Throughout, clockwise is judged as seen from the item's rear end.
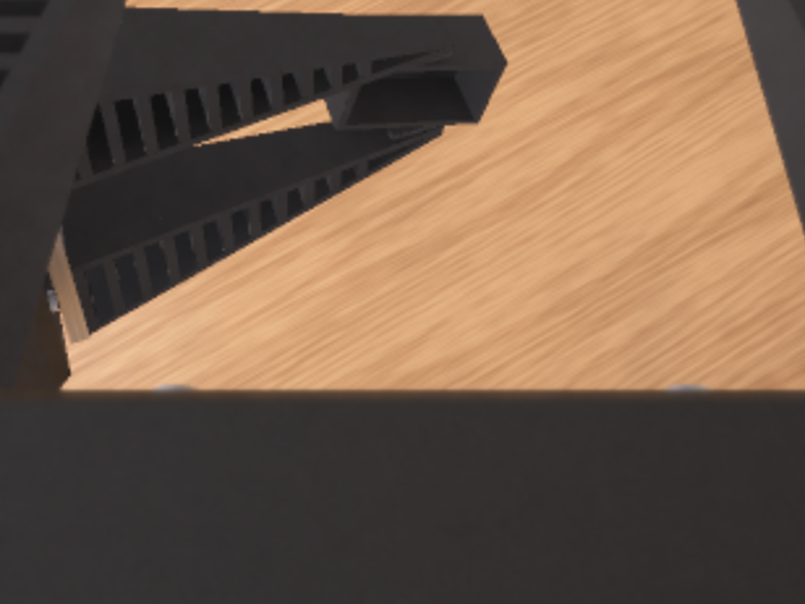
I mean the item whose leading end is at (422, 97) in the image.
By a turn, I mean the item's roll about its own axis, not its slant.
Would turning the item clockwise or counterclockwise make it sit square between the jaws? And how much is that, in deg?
17.5° clockwise
